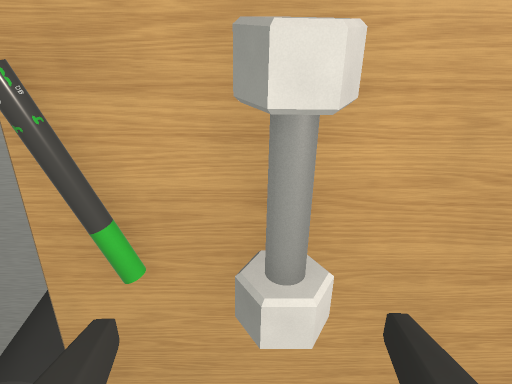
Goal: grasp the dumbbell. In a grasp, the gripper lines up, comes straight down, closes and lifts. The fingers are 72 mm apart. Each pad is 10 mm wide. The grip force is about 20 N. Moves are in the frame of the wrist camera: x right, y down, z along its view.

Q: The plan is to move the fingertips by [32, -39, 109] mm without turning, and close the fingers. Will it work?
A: Yes

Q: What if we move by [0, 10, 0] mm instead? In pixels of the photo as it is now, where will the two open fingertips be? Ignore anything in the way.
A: [117, 368] and [384, 362]

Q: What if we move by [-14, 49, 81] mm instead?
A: [151, 369] and [300, 366]
